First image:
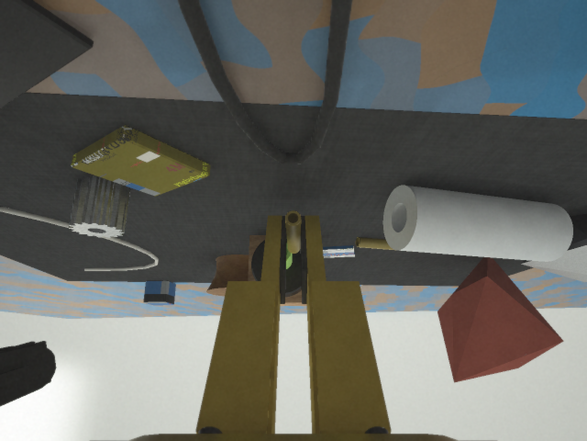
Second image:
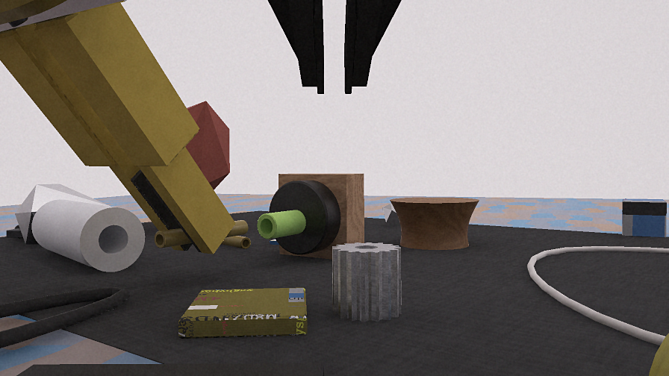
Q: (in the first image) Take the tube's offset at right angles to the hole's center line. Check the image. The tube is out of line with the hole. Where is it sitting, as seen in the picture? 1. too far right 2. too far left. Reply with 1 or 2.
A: 1
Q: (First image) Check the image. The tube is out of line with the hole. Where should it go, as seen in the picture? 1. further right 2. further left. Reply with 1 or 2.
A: 2
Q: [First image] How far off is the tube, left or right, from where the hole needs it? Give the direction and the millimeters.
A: 6.8 mm right
